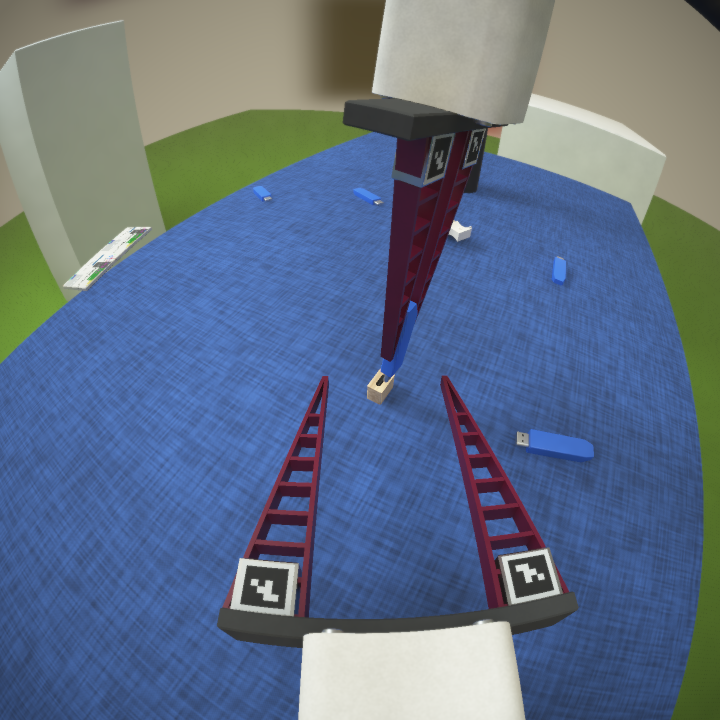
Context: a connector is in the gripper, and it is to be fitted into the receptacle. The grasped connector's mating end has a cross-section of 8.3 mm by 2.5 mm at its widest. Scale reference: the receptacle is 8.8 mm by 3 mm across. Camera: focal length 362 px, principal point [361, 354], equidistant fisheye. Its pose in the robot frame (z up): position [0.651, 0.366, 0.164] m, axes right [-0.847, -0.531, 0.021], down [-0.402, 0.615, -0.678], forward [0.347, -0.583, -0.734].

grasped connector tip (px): [388, 377]
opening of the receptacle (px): [381, 380]
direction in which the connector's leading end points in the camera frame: [-0.12, 0.68, 0.73]
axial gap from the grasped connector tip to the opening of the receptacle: 5.6 mm
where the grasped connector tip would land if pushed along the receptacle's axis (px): [387, 384]
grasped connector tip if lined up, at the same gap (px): [381, 373]
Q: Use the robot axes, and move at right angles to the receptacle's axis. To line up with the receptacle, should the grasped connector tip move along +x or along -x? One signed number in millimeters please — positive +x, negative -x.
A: +4.2
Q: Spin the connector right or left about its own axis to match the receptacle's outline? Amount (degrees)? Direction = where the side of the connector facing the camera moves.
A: right, 2.4 degrees
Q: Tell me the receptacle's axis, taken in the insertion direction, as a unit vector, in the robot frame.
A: [0.00, 0.00, -1.00]
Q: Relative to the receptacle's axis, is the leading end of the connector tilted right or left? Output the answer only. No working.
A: left
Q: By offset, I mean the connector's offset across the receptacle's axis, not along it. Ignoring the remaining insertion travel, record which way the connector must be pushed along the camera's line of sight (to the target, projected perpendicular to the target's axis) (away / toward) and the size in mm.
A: Away, 2.1 mm
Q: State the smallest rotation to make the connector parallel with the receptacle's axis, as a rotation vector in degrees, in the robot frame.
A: [-3, 5, 0]
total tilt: 5.9 degrees
